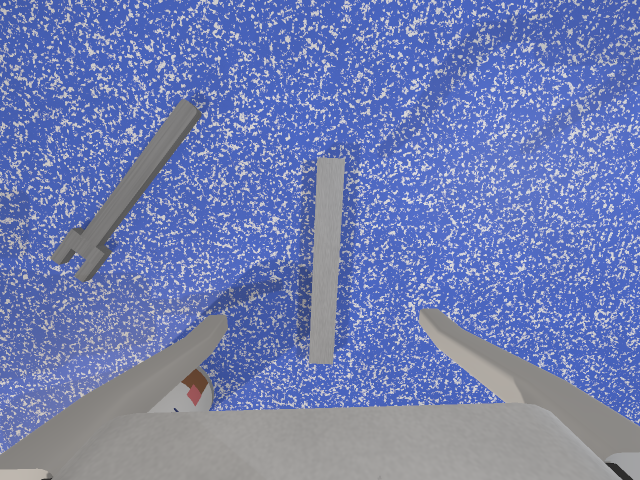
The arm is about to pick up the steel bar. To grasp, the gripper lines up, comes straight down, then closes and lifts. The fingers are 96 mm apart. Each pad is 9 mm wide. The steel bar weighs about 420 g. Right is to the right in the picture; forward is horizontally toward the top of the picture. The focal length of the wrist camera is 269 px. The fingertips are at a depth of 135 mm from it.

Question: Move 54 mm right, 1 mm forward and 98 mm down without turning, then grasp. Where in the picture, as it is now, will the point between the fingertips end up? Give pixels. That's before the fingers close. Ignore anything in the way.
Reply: [384, 264]

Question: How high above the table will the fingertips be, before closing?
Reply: 5 mm

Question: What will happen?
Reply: A finger hits the steel bar on the way in.

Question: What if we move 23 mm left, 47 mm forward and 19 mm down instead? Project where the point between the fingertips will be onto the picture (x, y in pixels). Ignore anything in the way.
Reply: [281, 221]

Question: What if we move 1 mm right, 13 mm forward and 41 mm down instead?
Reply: [323, 270]
